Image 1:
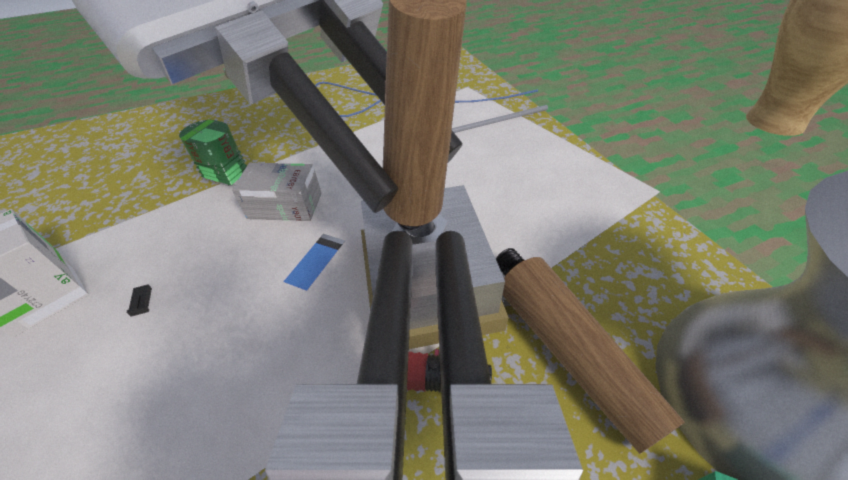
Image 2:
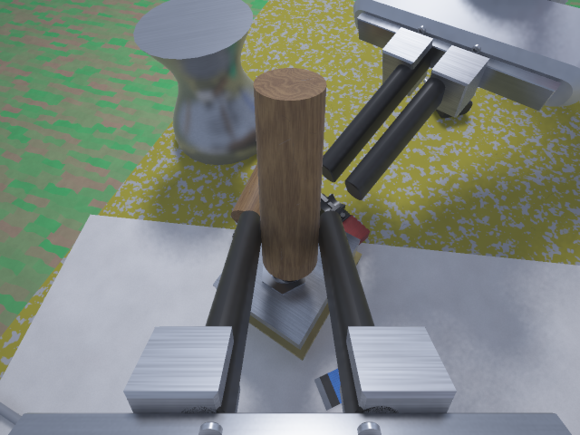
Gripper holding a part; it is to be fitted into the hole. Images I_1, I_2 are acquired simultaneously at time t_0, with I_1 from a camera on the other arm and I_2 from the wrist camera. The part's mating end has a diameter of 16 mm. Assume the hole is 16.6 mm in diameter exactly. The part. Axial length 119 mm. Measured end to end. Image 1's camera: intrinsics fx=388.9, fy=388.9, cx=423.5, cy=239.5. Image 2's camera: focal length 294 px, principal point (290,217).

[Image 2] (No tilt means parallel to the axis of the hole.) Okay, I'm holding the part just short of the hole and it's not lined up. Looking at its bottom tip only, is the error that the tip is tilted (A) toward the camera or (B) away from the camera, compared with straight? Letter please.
A
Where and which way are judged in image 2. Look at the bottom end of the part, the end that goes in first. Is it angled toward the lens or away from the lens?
toward
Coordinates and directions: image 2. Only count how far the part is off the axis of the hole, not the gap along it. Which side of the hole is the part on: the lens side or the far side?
the lens side
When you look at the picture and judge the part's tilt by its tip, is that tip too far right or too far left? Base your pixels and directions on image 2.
The tip is too far left.
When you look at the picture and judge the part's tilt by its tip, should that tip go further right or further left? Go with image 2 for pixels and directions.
The tip should go further right.
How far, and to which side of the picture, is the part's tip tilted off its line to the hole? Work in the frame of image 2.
5.2° to the left
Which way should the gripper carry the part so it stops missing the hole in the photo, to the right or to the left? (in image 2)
It should carry it to the left.
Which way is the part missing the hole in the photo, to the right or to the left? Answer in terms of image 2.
It's missing it to the right.
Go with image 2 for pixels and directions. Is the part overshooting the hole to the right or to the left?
right
